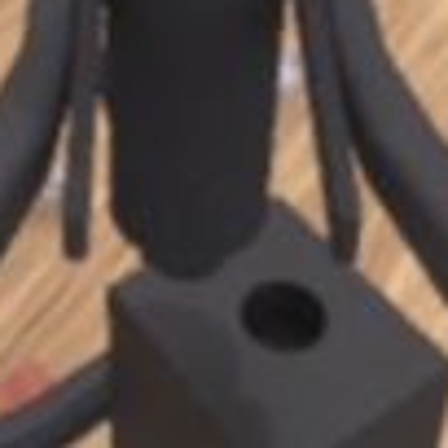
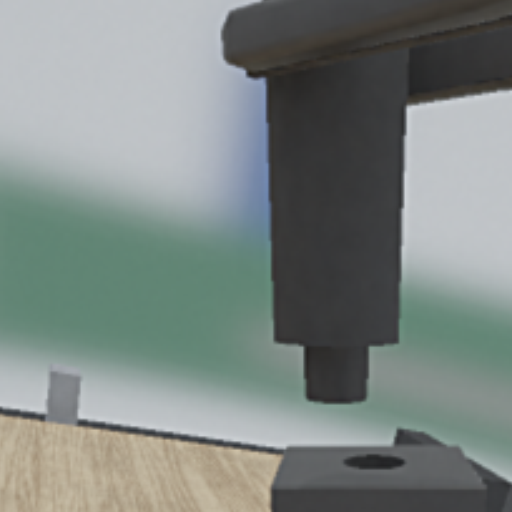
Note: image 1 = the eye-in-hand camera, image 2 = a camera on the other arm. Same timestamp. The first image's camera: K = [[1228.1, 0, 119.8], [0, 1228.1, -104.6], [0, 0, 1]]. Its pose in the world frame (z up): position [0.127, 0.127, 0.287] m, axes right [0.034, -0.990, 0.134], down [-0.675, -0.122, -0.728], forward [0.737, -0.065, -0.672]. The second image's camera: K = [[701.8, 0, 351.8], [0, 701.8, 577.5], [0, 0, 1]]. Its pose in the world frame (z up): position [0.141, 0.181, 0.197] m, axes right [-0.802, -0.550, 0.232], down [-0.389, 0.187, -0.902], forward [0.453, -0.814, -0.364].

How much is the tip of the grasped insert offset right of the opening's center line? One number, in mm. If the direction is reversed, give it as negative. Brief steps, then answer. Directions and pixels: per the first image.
Tip at [185, 251], opening at [283, 315]
Gap along the axis ≈ 9.8 mm
Pushed straight in, it lands at [183, 320]
Its miss has a component of 99.7 px left
Scale that way ≈ 10.17 px/mm
Offset = 99.7 / 10.17 = 9.8 mm
Answer: -9.8
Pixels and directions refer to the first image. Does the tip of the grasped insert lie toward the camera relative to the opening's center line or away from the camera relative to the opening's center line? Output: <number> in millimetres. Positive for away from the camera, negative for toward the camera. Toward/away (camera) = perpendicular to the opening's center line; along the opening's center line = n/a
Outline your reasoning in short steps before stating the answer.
The first image: tip at [185, 251], opening at [283, 315]
The second image: tip at [336, 399], opening at [374, 461]
Let g be the gap along the axis, d the offset away from the first image's camera, and s the offset to the right in the first image
s ≈ -9.8 mm
In the first image it looks 4.4 mm out along the axis: 0.64 g + 0.77 d + 0.05 s = 4.4
In the second image it looks 7.5 mm out along the axis: 0.97 g + 0.15 d + 0.18 s = 7.5
Solving: g = 9.8 mm, d = -1.8 mm
Answer: -1.8
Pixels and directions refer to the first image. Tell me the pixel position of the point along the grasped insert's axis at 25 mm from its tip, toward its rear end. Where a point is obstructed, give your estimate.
[193, 45]
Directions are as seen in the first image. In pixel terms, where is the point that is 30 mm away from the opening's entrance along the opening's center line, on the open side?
[305, 83]
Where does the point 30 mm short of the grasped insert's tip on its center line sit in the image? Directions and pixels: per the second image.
[336, 107]
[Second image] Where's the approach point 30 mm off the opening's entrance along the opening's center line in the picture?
[377, 218]
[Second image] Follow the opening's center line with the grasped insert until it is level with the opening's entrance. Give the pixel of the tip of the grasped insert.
[336, 478]
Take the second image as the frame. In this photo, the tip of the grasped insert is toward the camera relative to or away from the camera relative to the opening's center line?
Toward
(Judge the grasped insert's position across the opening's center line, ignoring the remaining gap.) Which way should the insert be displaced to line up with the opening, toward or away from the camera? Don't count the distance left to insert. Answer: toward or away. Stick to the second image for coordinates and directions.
away
